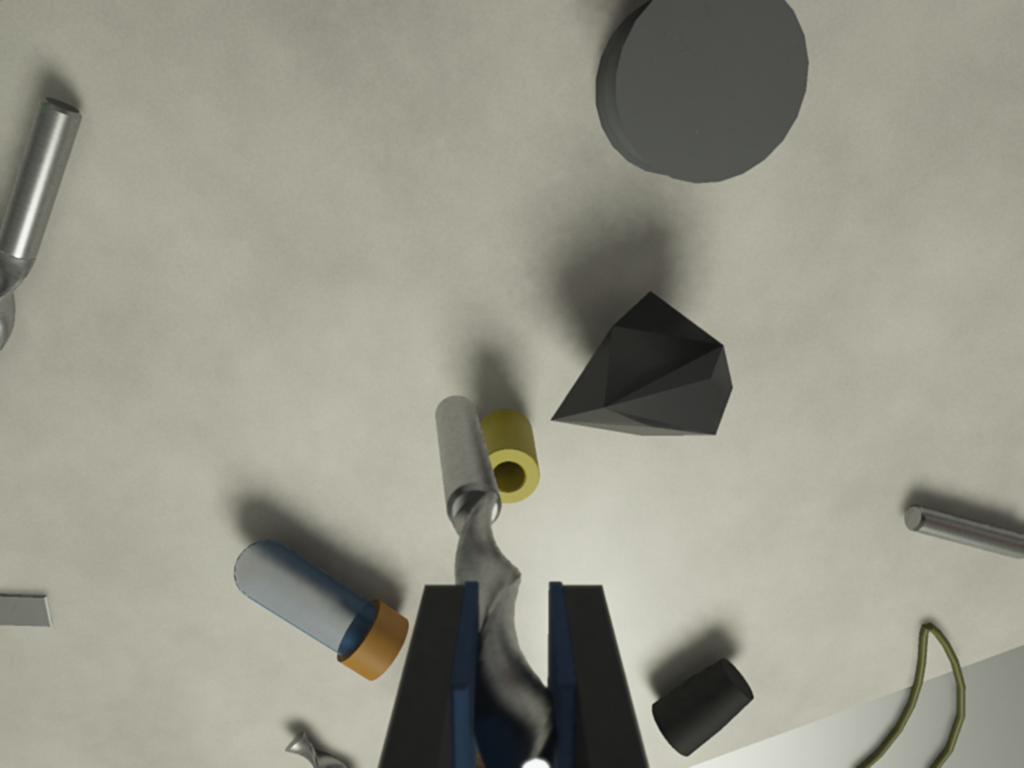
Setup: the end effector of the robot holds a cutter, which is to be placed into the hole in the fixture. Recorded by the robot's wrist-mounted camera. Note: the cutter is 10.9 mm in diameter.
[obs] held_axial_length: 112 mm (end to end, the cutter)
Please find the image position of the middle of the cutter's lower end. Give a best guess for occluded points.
(455, 413)

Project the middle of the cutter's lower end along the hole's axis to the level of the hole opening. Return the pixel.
(459, 368)

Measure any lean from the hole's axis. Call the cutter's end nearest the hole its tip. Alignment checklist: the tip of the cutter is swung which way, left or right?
left

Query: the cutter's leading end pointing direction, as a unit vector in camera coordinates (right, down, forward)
[-0.15, -0.33, 0.93]

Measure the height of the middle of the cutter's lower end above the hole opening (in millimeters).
34.1 mm

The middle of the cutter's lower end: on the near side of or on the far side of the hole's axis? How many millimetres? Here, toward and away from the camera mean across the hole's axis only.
Near side, 38.7 mm

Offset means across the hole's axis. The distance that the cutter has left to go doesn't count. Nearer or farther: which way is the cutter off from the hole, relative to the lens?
Nearer

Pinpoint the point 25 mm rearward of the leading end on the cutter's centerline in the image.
(463, 453)

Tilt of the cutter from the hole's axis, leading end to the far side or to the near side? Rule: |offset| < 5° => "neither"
neither

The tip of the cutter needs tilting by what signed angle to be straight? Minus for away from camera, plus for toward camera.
+2°

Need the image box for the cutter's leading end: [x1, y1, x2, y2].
[439, 397, 472, 428]

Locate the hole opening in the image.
(508, 476)
